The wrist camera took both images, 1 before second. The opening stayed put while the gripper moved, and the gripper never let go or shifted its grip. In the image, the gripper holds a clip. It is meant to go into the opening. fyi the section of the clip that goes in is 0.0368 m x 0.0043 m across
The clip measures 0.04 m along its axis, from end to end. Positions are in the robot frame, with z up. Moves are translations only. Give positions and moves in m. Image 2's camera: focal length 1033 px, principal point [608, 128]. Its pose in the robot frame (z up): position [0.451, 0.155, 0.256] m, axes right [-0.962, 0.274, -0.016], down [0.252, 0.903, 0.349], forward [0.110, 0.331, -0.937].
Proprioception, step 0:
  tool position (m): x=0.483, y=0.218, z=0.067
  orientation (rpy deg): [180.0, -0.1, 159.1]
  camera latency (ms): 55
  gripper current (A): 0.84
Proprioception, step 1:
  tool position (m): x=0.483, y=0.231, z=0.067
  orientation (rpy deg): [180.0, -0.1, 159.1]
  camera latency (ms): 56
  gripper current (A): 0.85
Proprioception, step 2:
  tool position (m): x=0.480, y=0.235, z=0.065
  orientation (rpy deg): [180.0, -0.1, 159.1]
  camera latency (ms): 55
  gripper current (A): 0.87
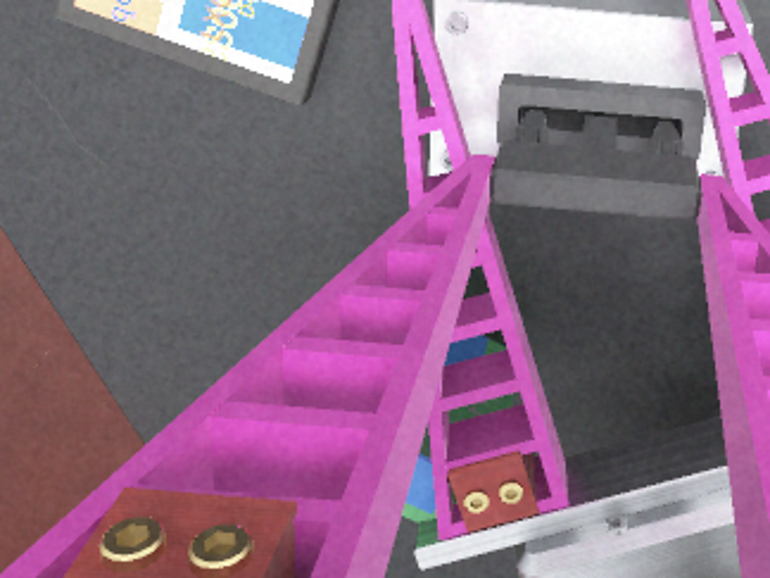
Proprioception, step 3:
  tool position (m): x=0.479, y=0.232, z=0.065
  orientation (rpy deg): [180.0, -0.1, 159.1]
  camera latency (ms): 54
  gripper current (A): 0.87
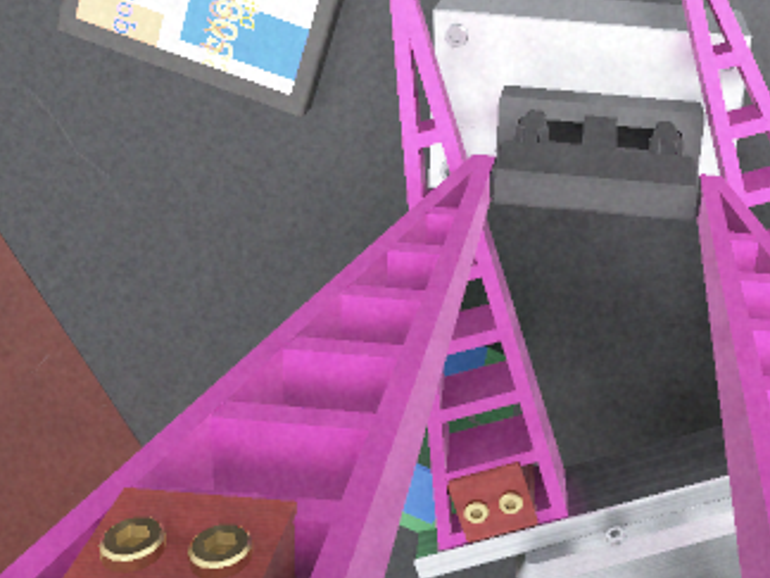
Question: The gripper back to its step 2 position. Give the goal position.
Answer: x=0.480, y=0.235, z=0.065
